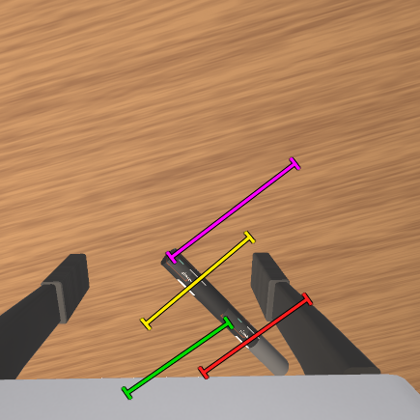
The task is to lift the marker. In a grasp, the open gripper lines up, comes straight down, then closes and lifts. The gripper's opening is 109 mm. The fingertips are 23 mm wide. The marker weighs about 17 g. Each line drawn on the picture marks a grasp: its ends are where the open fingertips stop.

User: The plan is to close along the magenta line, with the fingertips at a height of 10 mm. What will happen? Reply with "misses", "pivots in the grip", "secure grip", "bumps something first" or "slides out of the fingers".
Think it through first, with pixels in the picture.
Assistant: Open fingertips: [171, 257] and [294, 163]
Way in: a finger hits the marker at [167, 261].
Answer: bumps something first
